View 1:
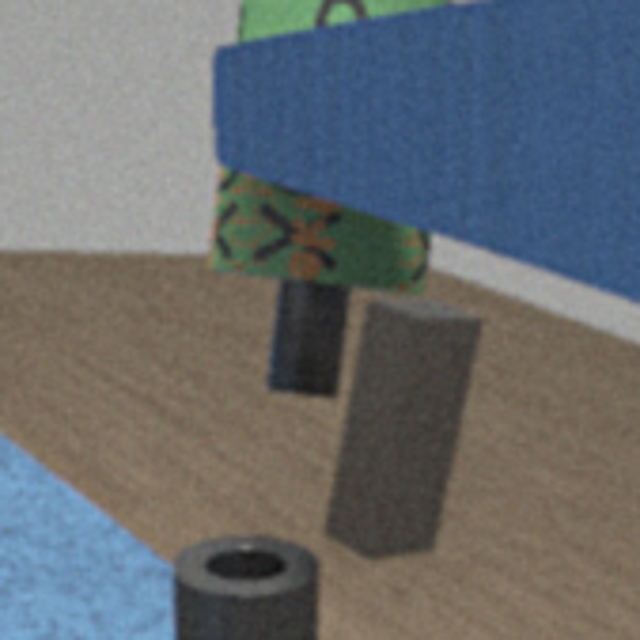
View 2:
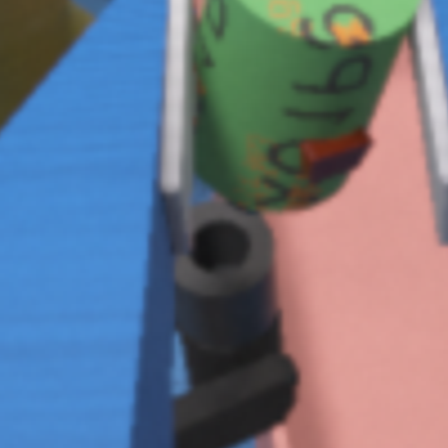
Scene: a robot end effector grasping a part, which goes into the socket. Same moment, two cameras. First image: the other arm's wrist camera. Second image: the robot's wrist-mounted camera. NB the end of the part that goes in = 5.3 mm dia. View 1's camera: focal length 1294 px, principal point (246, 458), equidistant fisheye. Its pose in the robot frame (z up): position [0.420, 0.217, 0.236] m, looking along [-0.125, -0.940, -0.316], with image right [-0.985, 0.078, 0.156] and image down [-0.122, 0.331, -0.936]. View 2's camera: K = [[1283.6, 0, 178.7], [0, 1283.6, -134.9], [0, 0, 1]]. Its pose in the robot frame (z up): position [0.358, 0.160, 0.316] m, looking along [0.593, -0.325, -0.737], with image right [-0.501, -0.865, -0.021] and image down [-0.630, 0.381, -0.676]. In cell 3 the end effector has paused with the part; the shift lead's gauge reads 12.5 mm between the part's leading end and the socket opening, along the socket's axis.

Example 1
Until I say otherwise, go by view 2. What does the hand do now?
Tilt the part's back end 14° to the left and 2° further from the camera, pivoting on its tip. Shift the part 3.4 mm to the left and 3.0 mm further from the camera. Then guide it straight in.
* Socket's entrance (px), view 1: (246, 563)
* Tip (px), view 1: (302, 393)
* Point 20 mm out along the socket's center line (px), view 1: (246, 297)
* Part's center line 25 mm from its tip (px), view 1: (343, 53)
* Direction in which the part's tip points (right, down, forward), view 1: [-0.12, 0.99, 0.12]
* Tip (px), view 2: (249, 190)
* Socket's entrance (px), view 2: (219, 246)
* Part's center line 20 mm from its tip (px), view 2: (295, 43)
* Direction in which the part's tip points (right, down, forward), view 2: [-0.15, 0.75, 0.64]
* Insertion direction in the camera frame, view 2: [0.10, 0.77, 0.63]
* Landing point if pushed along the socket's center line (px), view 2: (257, 268)
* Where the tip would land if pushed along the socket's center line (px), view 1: (299, 552)
